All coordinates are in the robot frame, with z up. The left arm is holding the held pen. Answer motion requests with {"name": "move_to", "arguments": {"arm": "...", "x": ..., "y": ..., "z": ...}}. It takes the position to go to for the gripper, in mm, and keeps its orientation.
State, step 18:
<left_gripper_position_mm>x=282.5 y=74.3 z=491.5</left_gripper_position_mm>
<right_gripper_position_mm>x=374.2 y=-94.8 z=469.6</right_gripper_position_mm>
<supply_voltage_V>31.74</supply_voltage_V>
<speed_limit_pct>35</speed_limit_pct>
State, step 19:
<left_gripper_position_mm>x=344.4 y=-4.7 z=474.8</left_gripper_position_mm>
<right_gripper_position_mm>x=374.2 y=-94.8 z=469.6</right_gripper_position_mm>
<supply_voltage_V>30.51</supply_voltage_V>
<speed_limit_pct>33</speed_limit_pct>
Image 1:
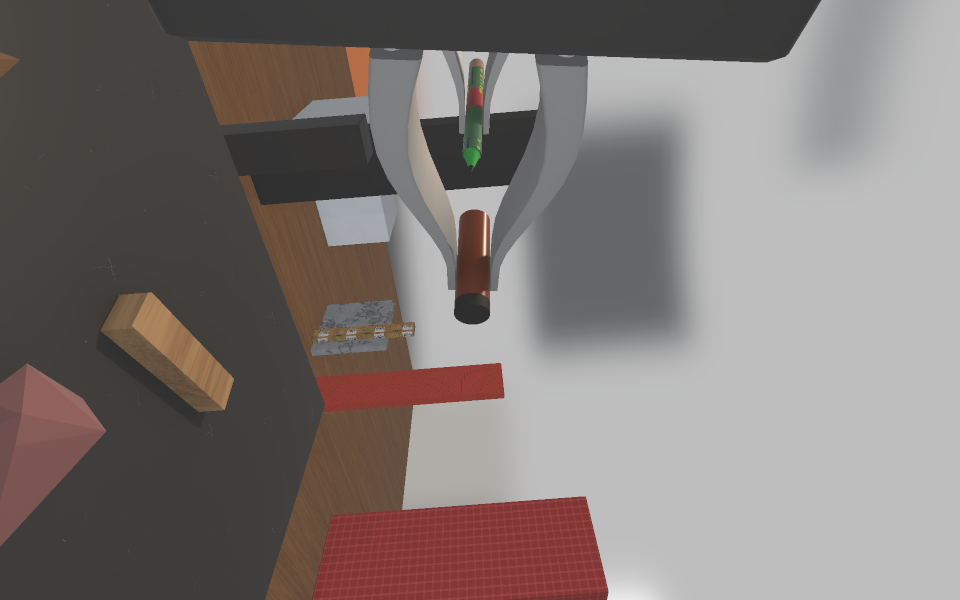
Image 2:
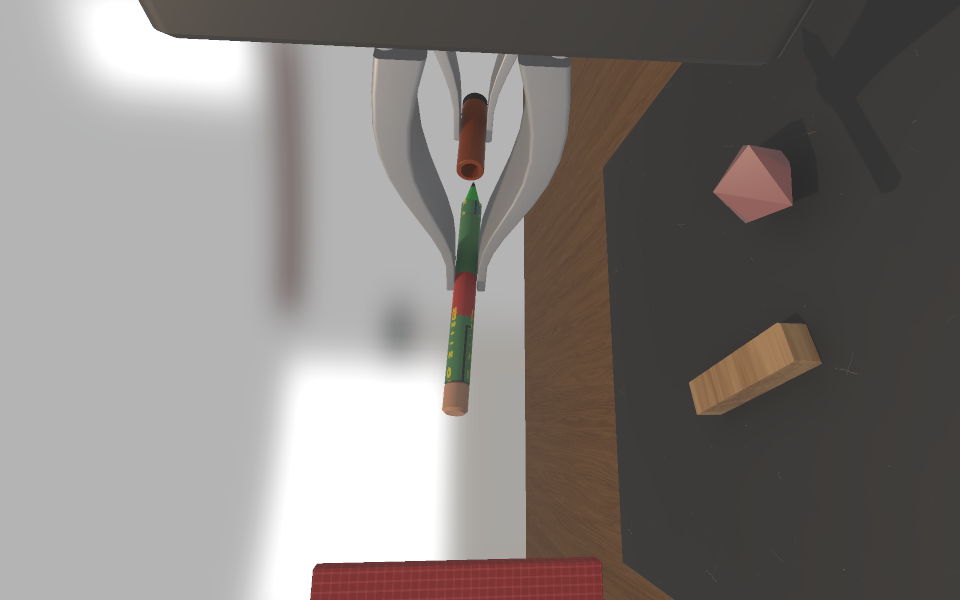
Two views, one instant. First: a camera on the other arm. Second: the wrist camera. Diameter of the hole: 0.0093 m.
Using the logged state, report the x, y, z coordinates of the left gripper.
x=344.4 y=-4.7 z=474.8
